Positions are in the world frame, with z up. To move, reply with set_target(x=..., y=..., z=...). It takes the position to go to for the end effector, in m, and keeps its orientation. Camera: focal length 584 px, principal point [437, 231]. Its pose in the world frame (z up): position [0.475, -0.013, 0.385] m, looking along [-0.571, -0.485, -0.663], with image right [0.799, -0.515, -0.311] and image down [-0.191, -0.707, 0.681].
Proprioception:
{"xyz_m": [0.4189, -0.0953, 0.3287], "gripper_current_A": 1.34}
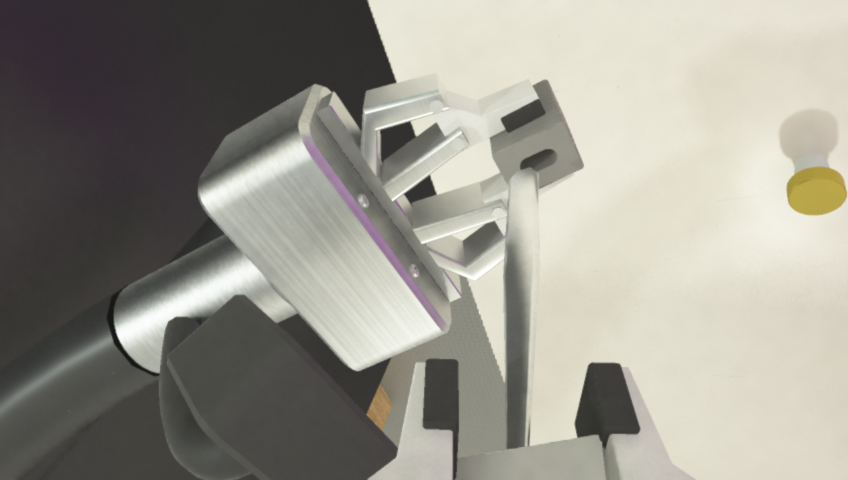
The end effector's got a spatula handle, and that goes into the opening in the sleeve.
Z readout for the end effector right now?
0.3287 m
